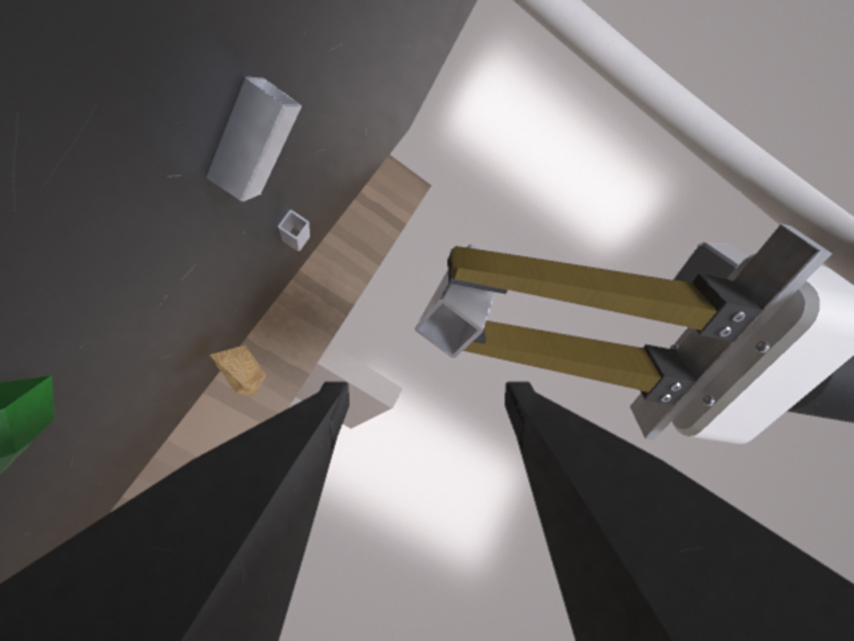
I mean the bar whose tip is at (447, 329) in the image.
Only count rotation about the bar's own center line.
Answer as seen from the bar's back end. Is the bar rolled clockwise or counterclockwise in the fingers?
Counterclockwise
